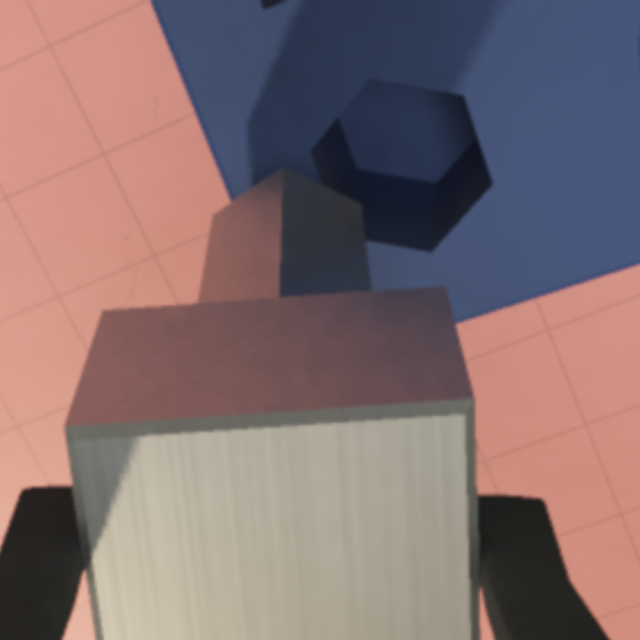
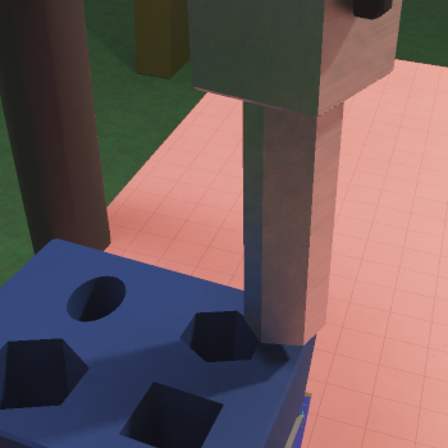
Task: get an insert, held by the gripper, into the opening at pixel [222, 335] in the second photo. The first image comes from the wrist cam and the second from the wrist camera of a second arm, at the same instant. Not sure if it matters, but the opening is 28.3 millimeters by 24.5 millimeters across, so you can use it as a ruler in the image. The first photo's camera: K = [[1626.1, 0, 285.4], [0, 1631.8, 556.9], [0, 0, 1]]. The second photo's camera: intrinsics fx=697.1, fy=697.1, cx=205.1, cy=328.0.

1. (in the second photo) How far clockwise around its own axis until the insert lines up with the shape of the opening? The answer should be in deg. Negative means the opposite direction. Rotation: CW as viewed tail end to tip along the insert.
-17
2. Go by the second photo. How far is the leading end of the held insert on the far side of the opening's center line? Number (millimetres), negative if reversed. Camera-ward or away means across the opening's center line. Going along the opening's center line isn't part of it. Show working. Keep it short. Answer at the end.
The second photo: tip at (284, 322), opening at (222, 335)
The first photo: tip at (289, 251), opening at (401, 167)
Let g be the gap along the axis, d the offset away from the second photo's camera, and s the offset to the right in the second photo
s ≈ 19.3 mm
In the second photo it looks 5.8 mm out along the axis: 0.75 g + 0.66 d - 0.04 s = 5.8
In the first photo it looks -15.0 mm across the axis (right is positive): 0.66 d - 0.75 s = -15.0
Solving: g = 9.5 mm, d = -0.8 mm
Final answer: -0.8
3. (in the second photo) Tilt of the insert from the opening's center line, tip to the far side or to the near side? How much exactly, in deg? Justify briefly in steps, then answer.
If it were straight, the insert would be seen about 51° from end-on
It's seen about 52° from end-on
Its tail end leans 52 - 51 = 1° to the far side, so its tip points to the near side
Final answer: 1° to the near side
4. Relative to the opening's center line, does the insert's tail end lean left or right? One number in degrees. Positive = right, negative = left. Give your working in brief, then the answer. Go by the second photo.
Tip at (284, 322)
50 mm back along its center line: (289, 176)
If it were straight, that would be at (306, 179)
The difference has a component of 17.0 px left
At about 3.72 px/mm, that's 17.0 / 3.72 = 4.6 mm
Its tail end leans asin(4.6 / 50) = 5° that way, so its tip points right
Final answer: -5
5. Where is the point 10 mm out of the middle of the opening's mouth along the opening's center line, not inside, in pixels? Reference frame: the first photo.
(399, 186)
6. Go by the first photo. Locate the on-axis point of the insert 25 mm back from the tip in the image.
(288, 304)
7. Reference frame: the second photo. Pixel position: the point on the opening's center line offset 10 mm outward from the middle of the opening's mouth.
(224, 311)
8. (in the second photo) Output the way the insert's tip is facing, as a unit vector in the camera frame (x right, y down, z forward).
[0.04, 0.78, 0.62]
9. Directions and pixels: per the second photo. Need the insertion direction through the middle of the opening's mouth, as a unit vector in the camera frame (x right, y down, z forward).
[-0.05, 0.76, 0.65]
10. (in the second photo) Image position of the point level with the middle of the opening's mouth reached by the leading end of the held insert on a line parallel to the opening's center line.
(281, 344)
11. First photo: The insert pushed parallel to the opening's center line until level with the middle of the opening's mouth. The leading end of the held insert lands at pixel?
(295, 232)
